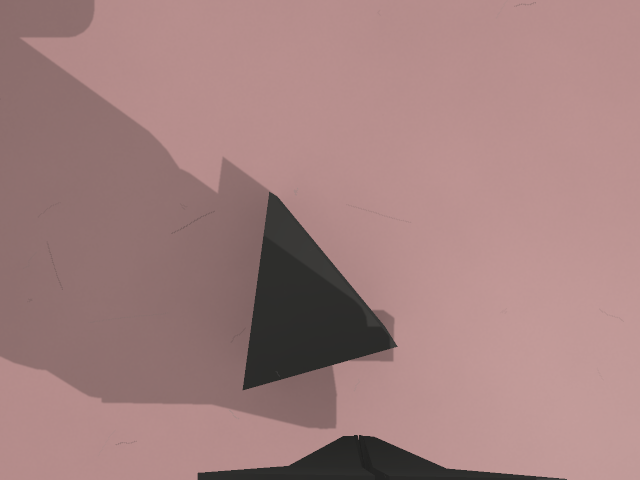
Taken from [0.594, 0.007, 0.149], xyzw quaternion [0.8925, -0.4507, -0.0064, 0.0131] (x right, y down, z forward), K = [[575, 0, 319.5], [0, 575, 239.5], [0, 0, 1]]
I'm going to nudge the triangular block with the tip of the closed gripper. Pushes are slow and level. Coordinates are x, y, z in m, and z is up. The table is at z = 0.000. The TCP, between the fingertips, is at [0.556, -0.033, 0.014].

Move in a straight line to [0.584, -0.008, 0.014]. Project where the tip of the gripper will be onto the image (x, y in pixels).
[343, 296]

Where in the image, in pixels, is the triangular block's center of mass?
[304, 302]

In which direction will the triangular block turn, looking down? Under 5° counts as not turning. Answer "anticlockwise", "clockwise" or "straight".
anticlockwise

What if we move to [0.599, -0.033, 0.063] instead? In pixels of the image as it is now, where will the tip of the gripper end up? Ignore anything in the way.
[548, 359]
